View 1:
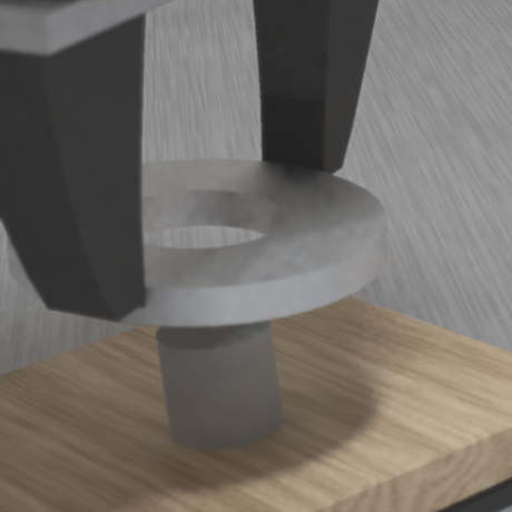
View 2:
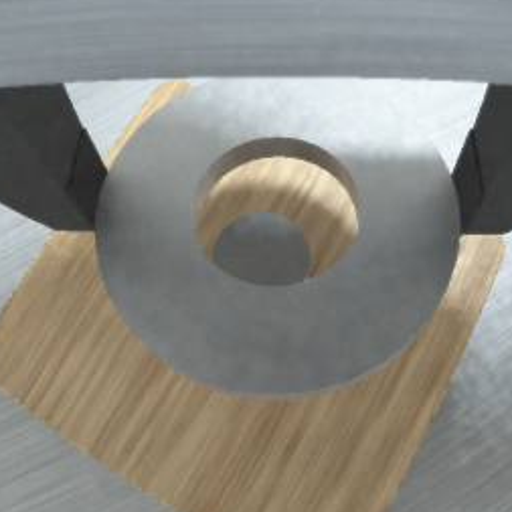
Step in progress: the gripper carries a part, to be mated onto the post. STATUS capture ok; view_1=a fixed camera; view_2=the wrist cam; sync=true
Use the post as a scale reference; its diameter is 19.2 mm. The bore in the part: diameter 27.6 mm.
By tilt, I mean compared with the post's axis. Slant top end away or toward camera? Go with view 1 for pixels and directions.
away
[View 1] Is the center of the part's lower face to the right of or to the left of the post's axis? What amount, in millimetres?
left, 1 mm
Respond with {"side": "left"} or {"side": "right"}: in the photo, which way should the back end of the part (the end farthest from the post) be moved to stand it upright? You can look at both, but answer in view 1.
{"side": "left"}
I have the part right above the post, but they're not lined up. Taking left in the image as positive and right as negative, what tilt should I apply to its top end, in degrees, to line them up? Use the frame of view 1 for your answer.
6°
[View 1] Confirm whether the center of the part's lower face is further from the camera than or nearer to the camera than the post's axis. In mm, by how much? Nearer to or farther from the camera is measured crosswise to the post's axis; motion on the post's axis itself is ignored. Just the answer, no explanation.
nearer, 4 mm
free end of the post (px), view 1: (213, 327)
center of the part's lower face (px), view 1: (199, 254)
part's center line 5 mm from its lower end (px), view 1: (198, 225)
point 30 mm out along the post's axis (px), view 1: (188, 154)
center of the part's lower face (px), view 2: (277, 224)
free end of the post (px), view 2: (261, 257)
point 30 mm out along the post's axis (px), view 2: (248, 194)
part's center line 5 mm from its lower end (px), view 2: (275, 210)
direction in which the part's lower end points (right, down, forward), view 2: [-0.02, 0.50, 0.87]
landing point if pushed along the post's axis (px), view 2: (279, 250)
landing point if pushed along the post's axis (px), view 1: (211, 336)
